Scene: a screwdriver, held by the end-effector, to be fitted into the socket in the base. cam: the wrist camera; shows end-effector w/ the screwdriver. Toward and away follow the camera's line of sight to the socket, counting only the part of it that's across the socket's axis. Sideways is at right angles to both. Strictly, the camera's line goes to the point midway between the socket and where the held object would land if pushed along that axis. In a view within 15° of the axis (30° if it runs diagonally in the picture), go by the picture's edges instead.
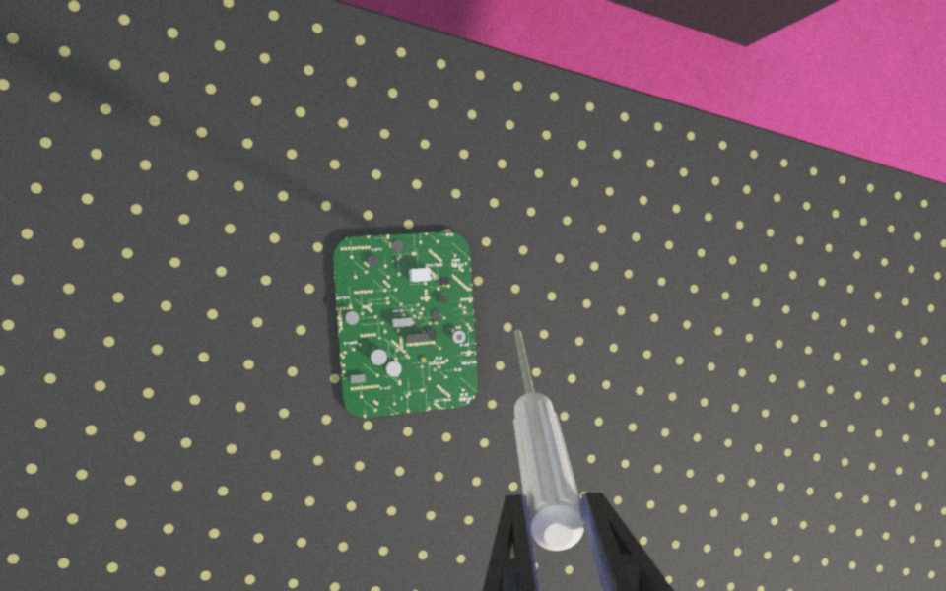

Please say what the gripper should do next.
Tilt the screwdriver's back end 18 degrees toward the top of the picture and 7 degrees to the far side, pivoting on its tip. Move the screwdriver 12.3 mm toward the bottom of the picture and 13.7 mm to the near side. Then slide it straight in.

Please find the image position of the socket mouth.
(459, 336)

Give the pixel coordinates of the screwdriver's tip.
(517, 332)

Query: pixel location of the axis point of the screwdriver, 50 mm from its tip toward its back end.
(526, 375)

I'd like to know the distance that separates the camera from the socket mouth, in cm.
35.1 cm

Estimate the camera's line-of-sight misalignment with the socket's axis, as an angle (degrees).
14 degrees

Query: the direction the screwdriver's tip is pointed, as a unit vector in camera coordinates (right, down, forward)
[-0.01, -0.29, 0.96]

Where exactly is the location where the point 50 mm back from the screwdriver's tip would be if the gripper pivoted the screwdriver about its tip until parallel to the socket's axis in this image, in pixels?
(556, 344)

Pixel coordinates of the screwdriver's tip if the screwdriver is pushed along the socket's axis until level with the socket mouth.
(491, 323)
